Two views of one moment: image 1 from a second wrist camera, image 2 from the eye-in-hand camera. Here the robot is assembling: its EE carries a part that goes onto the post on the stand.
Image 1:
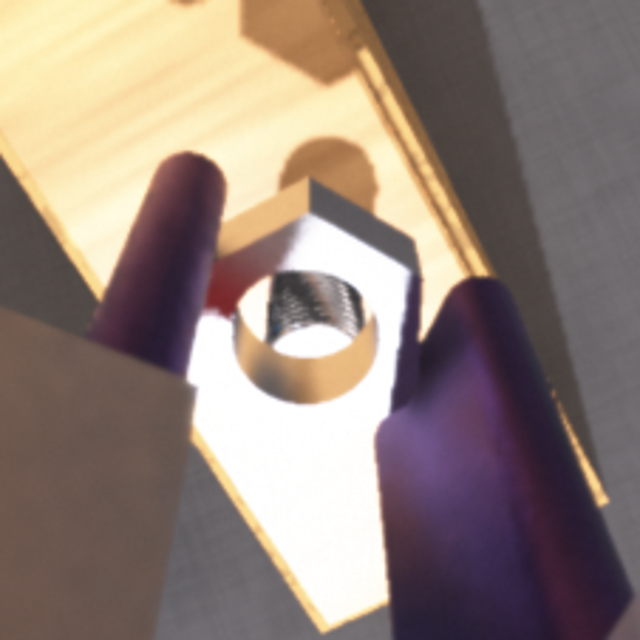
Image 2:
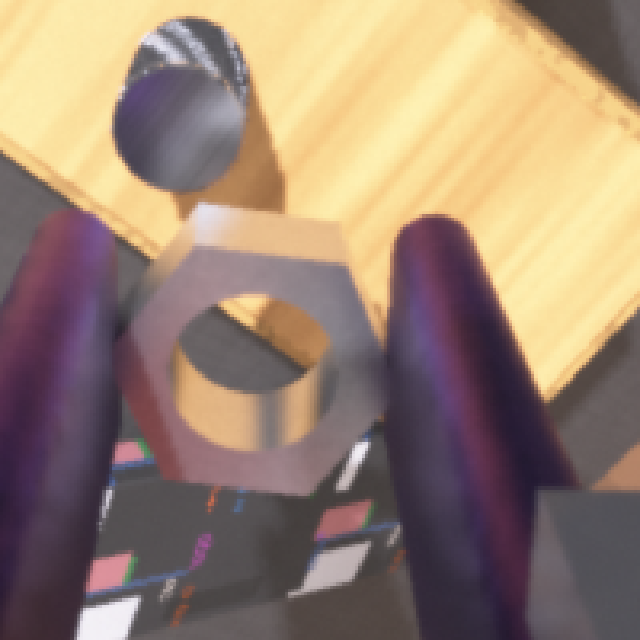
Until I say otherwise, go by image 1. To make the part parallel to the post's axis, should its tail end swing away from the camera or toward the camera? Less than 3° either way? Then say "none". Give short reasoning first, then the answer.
Leading end at (306, 292)
10 mm back along its center line: (305, 338)
If it were straight, that would be at (306, 337)
The difference has a component of 0.5 px away from the camera
At about 10.94 px/mm, that's 0.5 / 10.94 = 0.0 mm
Its tail end leans asin(0.0 / 10) = 0° that way
=> none
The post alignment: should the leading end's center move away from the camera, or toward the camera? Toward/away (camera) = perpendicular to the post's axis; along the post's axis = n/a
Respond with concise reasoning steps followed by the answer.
Image 1: leading end at (306, 292), post at (316, 376)
Image 2: leading end at (253, 323), post at (178, 130)
Let g be the gap along the axis, d the offset away from image 1's camera, and s the offset to the right in image 1
s ≈ -0.9 mm
In image 1 it looks -7.6 mm out along the axis: 0.44 g + 0.9 d + 0.01 s = -7.6
In image 2 it looks 13.8 mm out along the axis: 0.26 g - 0.78 d + 0.58 s = 13.8
Solving: g = 12.1 mm, d = -14.3 mm
=> away
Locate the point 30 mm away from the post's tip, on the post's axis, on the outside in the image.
(317, 537)
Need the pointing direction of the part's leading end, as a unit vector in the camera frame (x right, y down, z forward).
[0.00, -0.38, 0.93]
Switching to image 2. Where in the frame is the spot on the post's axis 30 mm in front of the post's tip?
(152, 247)
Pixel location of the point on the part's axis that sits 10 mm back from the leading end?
(253, 374)
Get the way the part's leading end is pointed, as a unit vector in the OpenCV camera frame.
[-0.01, -0.37, 0.93]
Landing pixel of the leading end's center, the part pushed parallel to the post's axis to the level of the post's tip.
(254, 270)
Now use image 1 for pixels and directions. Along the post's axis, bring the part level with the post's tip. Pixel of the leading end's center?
(307, 247)
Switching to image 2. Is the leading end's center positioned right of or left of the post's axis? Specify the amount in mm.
right, 7.8 mm
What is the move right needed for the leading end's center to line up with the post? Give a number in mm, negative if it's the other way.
-7.8
